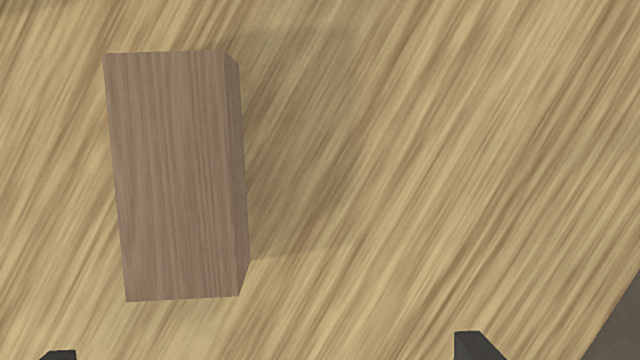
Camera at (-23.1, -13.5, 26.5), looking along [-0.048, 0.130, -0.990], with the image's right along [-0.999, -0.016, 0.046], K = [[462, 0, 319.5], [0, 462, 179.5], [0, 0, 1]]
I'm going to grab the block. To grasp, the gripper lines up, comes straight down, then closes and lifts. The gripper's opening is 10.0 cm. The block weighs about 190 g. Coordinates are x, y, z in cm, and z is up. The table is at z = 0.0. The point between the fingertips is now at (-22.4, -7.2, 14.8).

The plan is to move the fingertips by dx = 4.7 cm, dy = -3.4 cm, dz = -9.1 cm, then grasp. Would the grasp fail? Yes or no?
Yes

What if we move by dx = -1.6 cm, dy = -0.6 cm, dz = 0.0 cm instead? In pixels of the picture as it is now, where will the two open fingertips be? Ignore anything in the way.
(137, 343) and (512, 325)

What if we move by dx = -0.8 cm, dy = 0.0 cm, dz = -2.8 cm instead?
(142, 320) and (448, 306)

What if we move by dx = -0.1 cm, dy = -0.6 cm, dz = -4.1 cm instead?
(136, 287) and (419, 275)
